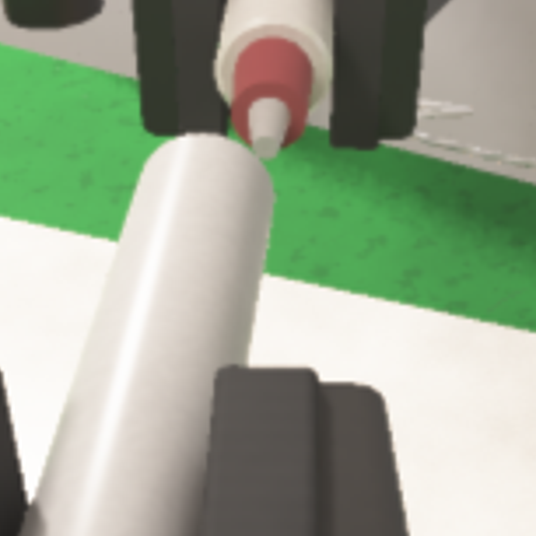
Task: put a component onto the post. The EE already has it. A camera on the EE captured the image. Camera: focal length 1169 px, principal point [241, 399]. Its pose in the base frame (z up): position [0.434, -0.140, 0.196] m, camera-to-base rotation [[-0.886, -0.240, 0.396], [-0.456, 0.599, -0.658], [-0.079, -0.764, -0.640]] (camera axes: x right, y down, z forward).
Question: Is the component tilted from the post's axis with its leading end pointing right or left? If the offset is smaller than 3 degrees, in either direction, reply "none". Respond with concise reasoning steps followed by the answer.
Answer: Leading end at [207, 193]
30 mm back along its center line: [145, 440]
If it were straight, that would be at [164, 445]
The difference has a component of 18.6 px left
At about 15.9 px/mm, that's 18.6 / 15.9 = 1.2 mm
Its back end leans asin(1.2 / 30) = 2° that way, so its leading end points right
Answer: none
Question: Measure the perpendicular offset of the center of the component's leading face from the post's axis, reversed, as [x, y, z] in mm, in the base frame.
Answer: [-3.7, -1.6, -2.2]
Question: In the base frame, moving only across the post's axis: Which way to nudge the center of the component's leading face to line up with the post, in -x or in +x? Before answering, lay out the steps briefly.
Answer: Move right ≈ 4.4 mm, along [-0.90, -0.39, -0.20]
Move away from the camera ≈ 1.3 mm, along [0.20, 0.06, -0.98]
x: 4.4 × -0.9 + 1.3 × 0.2 = -3.7 mm
Answer: -x
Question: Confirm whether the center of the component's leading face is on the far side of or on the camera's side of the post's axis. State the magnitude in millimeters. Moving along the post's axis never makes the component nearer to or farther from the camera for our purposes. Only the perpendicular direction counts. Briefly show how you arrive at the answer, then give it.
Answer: Leading end at [207, 193], post at [265, 147]
Gap along the axis ≈ 11.1 mm
Pushed straight on, it lands at [218, 127]
Its miss has a component of 13.1 px towards the camera
Scale that way ≈ 9.97 px/mm
Offset = 13.1 / 9.97 = 1.3 mm
Answer: Camera's side, 1.3 mm
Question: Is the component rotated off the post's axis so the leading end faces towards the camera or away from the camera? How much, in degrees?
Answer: 0 degrees
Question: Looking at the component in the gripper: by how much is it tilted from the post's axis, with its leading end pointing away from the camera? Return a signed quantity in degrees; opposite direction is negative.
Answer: 0
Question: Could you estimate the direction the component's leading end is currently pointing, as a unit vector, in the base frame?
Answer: [0.36, -0.93, 0.01]
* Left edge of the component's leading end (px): [140, 182]
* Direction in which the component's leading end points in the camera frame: [0.11, -0.65, 0.75]
